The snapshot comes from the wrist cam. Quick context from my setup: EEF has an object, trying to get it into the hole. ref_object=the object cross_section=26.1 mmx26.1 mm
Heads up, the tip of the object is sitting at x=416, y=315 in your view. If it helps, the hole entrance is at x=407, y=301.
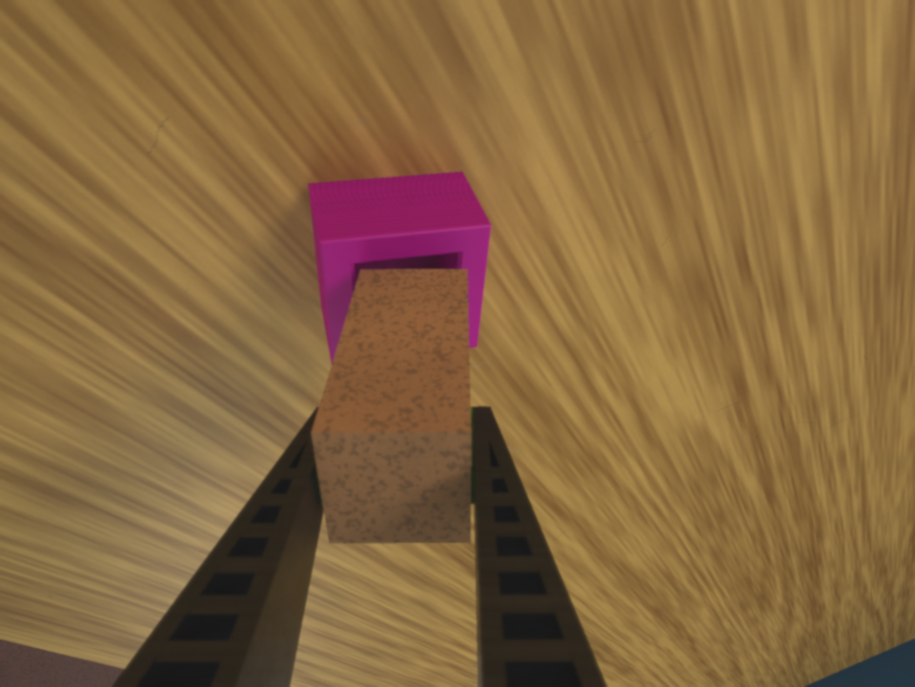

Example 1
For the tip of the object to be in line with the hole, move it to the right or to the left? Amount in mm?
0.9 mm left
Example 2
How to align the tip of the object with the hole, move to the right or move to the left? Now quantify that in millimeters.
0.9 mm left
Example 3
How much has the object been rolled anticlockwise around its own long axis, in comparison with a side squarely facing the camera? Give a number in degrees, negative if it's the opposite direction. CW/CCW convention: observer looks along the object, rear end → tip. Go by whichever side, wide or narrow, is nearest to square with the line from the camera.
8
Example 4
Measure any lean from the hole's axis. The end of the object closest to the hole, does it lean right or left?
It leans right.
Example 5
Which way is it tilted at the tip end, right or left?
right
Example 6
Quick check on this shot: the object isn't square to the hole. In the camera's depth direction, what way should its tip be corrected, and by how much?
Toward the camera, 16°
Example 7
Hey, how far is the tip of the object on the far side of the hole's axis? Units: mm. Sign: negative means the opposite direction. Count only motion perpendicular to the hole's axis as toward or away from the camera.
-0.9
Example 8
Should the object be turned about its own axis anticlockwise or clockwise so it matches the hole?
clockwise
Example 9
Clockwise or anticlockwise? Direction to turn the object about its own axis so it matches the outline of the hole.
clockwise
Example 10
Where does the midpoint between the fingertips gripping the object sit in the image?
x=404, y=421
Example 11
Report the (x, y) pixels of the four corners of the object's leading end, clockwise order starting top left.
x=360, y=269, x=467, y=268, x=467, y=358, x=368, y=359
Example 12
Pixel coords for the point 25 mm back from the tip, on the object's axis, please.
x=409, y=371
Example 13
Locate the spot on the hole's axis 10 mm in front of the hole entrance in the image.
x=415, y=326
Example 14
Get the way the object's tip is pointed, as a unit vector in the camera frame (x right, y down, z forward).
[0.00, -0.53, 0.85]
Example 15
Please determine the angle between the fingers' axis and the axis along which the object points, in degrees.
0
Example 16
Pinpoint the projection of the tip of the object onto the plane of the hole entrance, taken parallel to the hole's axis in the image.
x=410, y=297
